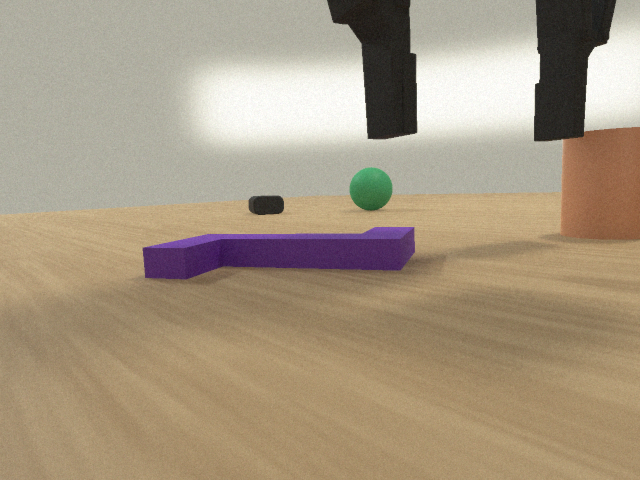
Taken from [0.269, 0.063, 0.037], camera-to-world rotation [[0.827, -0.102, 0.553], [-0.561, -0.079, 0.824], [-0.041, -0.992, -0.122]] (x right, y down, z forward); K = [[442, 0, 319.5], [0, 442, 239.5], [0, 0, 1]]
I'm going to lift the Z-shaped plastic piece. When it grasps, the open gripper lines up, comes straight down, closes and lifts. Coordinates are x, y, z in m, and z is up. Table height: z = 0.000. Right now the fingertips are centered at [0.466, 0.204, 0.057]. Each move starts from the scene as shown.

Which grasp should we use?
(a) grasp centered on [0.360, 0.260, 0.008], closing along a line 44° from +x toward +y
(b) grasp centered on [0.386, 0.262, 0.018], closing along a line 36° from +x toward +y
(a)

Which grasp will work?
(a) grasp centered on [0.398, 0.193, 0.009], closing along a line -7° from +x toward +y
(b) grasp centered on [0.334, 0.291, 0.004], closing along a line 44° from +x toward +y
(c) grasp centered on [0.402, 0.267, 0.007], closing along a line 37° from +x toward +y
(c)

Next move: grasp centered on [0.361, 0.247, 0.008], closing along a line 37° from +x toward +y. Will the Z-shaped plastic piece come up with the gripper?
Yes

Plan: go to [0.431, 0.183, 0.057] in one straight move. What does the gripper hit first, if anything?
Nothing

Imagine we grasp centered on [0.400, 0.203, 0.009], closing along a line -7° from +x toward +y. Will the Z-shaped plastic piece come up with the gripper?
No

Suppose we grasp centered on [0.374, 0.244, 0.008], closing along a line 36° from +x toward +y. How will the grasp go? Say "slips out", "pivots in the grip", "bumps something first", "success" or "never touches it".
success

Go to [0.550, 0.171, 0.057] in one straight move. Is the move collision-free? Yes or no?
No

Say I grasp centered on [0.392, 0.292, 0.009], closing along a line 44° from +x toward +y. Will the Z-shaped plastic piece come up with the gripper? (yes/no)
no

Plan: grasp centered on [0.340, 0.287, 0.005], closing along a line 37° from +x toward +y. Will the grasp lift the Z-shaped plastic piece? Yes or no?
Yes

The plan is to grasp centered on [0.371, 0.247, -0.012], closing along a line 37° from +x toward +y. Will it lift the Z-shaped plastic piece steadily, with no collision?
No

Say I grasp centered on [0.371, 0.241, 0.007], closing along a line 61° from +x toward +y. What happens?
It's held firmly, and lifts cleanly.
